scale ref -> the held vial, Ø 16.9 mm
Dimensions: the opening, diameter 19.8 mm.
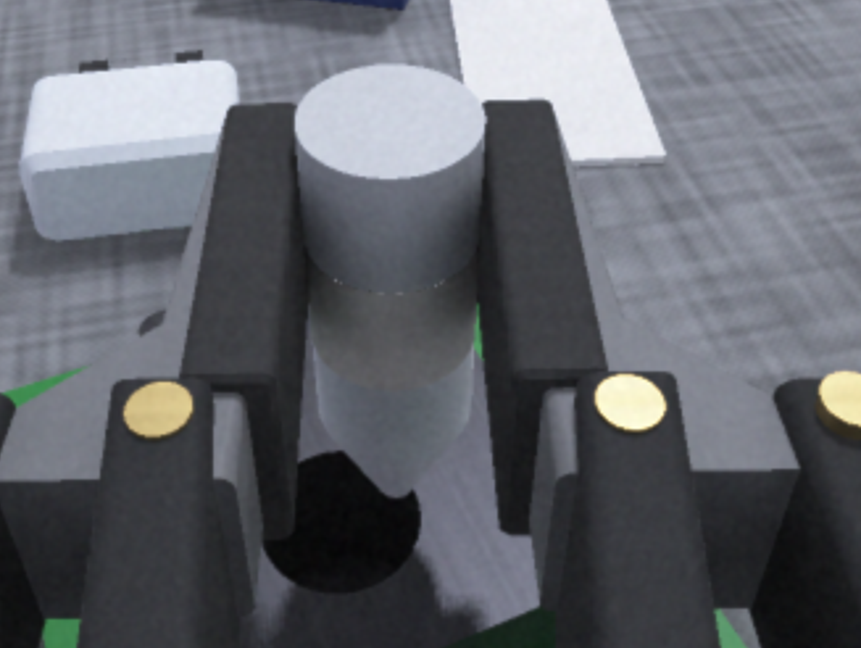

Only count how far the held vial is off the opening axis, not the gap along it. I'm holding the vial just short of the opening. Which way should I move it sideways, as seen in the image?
Left.

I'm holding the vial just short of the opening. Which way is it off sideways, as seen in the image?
Right.

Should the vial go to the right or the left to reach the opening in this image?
The left
